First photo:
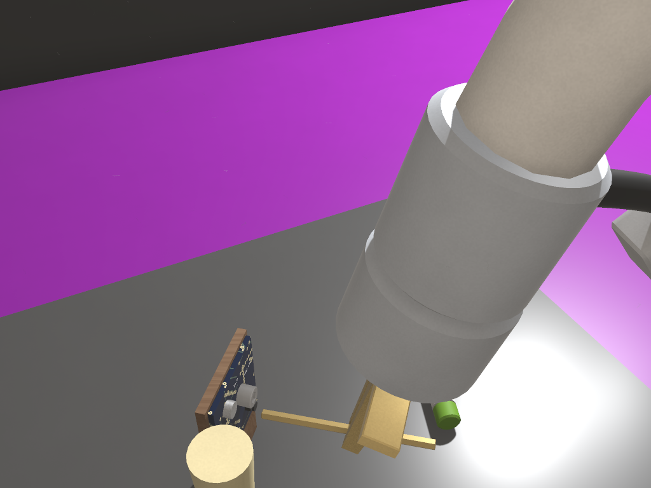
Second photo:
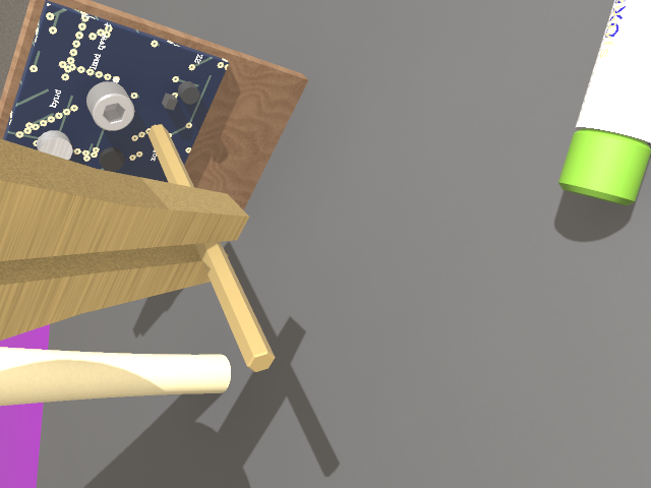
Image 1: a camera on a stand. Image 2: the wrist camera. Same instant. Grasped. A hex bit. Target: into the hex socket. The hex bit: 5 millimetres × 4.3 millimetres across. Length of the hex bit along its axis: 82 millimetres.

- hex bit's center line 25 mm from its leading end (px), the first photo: (313, 423)
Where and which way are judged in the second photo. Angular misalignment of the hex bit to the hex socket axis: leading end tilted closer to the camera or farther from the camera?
farther
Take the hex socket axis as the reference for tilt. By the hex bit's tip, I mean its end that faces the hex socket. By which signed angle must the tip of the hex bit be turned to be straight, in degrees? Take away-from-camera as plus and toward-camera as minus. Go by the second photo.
-3°
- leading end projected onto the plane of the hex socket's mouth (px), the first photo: (255, 412)
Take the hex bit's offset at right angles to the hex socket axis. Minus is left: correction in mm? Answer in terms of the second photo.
-7.0 mm
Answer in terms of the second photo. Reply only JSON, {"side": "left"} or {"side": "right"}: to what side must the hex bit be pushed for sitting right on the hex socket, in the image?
{"side": "left"}
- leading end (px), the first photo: (262, 414)
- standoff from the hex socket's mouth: 3.7 mm
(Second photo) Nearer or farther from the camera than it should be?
farther
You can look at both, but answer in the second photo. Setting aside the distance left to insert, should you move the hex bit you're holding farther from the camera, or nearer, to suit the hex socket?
Nearer
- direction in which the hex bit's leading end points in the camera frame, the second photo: [-0.39, -0.59, 0.70]
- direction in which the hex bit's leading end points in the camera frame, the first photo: [-0.96, -0.10, 0.26]
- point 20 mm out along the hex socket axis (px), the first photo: (295, 406)
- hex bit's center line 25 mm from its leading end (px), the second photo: (181, 184)
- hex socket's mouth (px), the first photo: (254, 397)
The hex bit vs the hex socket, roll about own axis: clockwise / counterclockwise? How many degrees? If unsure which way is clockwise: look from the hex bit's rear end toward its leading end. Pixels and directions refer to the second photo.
1 deg clockwise
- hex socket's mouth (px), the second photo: (114, 113)
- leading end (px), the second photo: (157, 132)
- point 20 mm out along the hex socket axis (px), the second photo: (136, 155)
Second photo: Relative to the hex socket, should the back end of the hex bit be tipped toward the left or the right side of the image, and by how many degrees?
Toward the right side, 4 degrees
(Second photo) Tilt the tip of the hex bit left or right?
Left
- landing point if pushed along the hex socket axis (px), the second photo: (153, 124)
